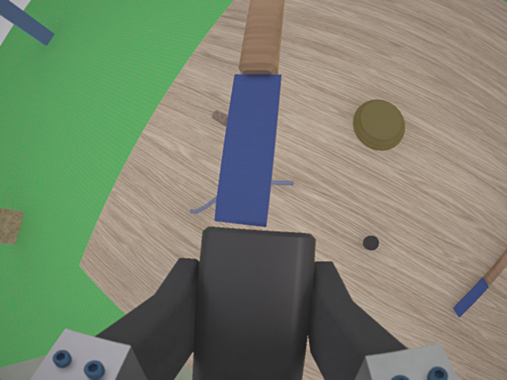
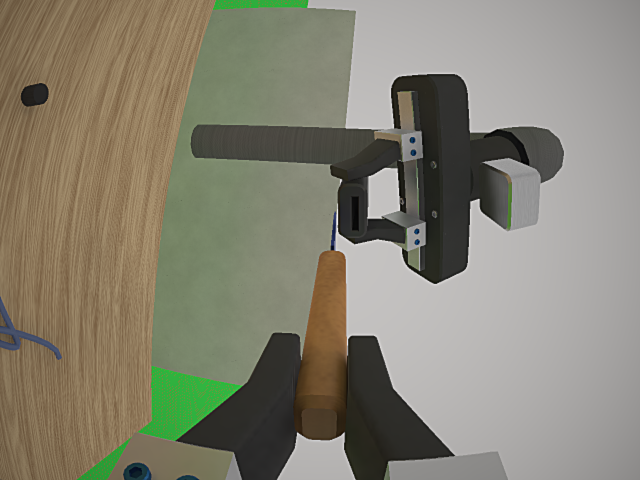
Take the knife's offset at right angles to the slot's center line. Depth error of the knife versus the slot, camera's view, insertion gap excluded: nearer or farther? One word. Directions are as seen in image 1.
farther
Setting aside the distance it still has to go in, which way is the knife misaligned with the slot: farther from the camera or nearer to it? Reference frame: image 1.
Farther
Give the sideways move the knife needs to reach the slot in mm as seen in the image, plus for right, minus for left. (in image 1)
+4.7 mm
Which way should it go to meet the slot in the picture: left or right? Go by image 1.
Right
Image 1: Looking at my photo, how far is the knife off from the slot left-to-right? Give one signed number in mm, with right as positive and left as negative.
-4.7 mm
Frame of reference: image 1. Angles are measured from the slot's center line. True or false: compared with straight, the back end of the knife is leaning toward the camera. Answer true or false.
true
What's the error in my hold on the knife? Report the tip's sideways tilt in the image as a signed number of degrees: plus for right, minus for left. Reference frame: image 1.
-2°
